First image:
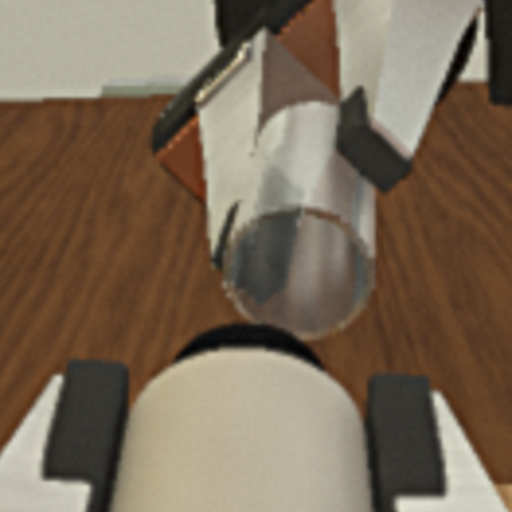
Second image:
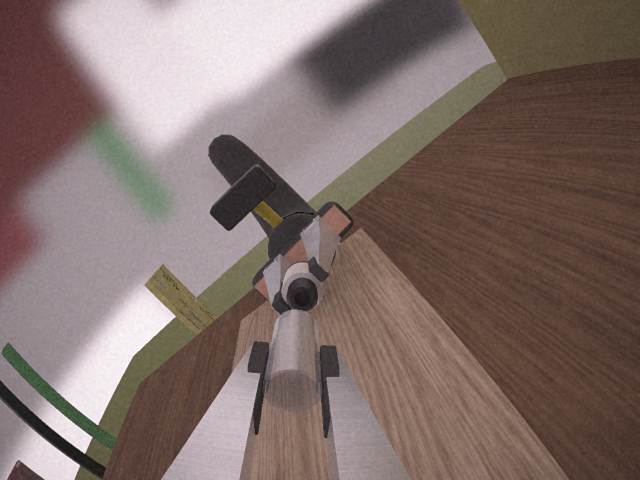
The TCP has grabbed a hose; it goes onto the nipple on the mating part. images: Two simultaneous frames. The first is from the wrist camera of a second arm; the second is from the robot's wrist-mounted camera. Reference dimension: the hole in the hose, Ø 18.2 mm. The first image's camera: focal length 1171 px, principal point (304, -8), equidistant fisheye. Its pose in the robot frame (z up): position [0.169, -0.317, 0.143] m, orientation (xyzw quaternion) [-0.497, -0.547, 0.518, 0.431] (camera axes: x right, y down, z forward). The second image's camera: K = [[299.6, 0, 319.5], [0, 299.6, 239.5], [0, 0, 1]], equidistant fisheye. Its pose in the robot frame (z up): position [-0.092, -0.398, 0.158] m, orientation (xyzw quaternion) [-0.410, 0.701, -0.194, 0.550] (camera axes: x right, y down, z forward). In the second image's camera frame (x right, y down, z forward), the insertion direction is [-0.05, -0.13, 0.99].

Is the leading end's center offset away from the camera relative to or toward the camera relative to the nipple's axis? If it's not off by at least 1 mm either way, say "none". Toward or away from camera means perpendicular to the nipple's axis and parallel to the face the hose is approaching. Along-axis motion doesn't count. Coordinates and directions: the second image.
Away
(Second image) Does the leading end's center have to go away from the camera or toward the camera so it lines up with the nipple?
Toward
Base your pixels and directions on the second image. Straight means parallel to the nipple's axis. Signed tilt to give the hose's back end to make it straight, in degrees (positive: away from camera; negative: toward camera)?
-5.8°
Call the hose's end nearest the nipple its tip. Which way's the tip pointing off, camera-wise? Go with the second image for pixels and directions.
Toward the camera.
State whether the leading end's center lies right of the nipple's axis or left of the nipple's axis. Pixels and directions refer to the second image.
Left
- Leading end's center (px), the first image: (297, 275)
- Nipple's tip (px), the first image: (248, 372)
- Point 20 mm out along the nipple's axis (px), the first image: (252, 284)
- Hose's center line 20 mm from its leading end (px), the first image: (306, 216)
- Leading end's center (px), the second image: (296, 328)
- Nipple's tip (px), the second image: (302, 299)
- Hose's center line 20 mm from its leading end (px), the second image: (294, 352)
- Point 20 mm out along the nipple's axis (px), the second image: (302, 312)
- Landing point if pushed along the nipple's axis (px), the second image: (297, 309)
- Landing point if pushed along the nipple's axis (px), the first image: (300, 389)
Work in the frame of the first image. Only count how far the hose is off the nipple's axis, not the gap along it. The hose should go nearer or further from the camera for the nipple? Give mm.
Nearer, 2 mm.
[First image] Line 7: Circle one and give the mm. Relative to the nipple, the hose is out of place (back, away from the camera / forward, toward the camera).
Back, away from the camera, 2 mm
